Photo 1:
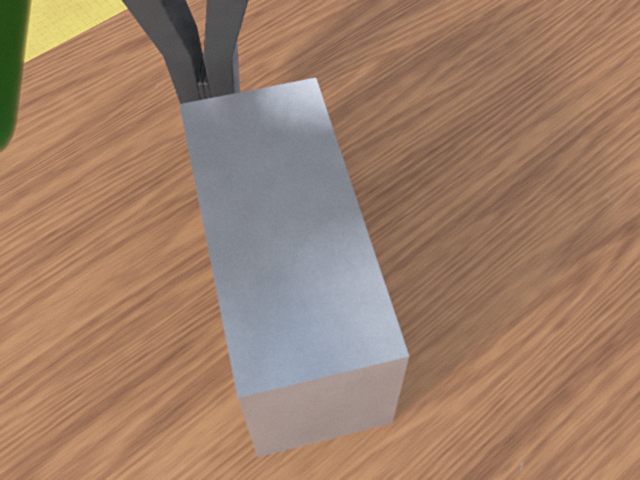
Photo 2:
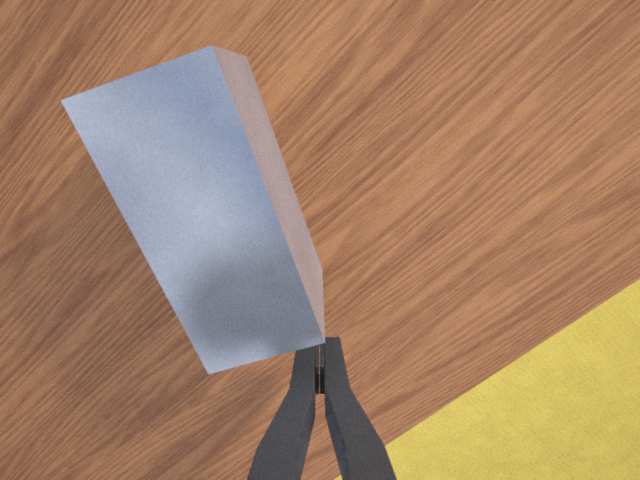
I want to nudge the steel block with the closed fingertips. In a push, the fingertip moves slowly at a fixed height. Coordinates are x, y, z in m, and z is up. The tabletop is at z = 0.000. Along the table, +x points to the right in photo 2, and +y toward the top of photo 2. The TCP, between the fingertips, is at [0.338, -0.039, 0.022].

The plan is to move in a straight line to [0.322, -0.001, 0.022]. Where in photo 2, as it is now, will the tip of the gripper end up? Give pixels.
[276, 272]

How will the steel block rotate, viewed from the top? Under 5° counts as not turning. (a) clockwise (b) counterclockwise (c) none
c

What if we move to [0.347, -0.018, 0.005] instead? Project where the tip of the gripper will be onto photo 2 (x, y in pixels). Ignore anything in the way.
[337, 289]

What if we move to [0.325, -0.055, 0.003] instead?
[290, 354]
